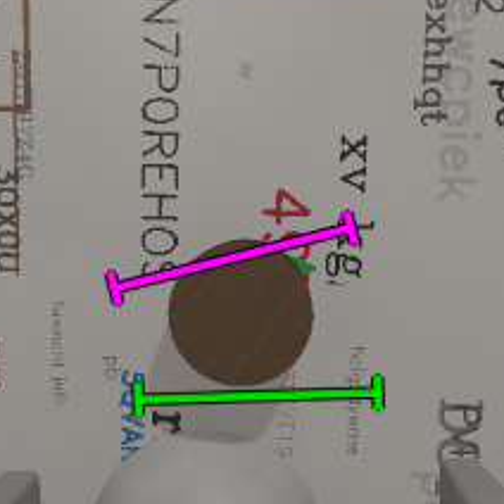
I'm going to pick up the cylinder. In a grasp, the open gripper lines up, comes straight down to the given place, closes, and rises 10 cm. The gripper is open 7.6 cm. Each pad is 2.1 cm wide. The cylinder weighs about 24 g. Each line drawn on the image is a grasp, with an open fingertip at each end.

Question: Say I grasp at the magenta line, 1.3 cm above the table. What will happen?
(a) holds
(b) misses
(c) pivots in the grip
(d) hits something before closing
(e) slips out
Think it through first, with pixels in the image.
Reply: Open fingertips: (114, 288) and (350, 227)
Way in: clear.
The fingers overlap it by 1.5 cm from their tips.
Width at the pads: 4.0 cm
Once gripped, the pads press on it about 20° from head-on.
Weight: about 24 g
Center of mass: (242, 309), 1.4 cm horizontally from the middle of where it's gripped
The pads can hold that.
Answer: a
